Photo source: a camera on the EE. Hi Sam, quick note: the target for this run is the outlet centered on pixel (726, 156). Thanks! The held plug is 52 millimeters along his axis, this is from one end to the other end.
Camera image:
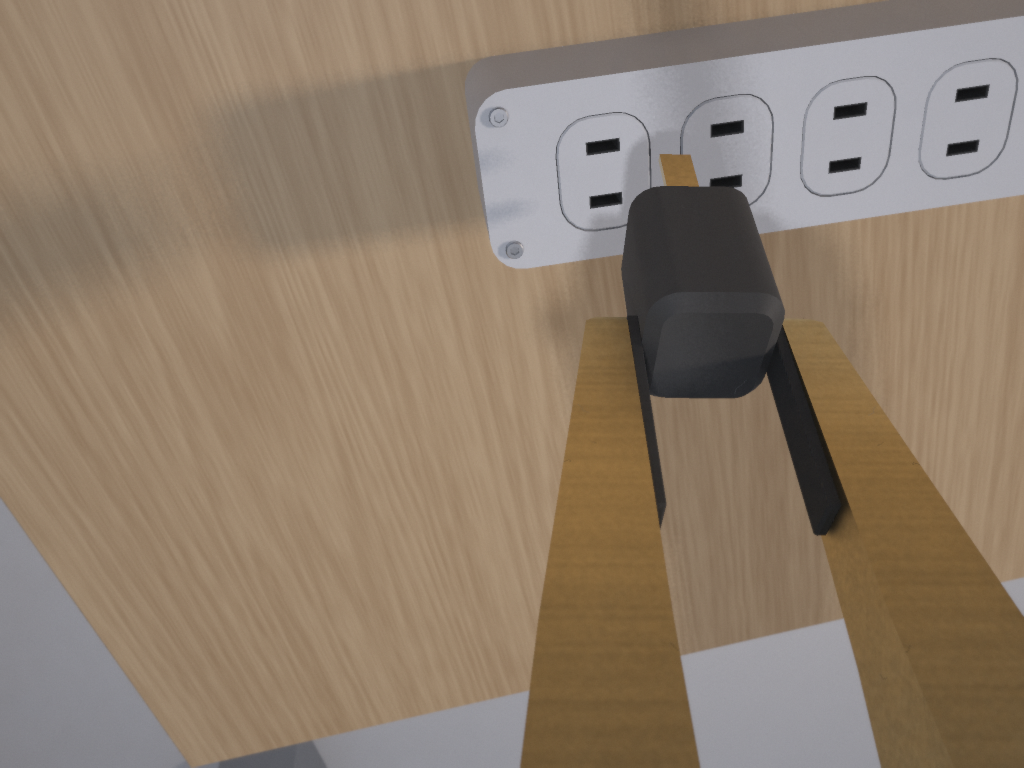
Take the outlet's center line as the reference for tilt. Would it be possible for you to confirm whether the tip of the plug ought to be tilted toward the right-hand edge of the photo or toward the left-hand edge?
It ought to be tilted toward the left-hand edge.
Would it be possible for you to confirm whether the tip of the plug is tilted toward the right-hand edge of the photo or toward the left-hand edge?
It is tilted toward the right-hand edge.
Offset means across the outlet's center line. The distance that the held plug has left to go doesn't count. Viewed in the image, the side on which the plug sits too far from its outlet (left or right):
Left
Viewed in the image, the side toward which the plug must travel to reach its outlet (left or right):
Right
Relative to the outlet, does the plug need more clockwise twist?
No.
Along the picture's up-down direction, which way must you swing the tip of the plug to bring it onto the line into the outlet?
Downward
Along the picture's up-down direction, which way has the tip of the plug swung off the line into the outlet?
Upward
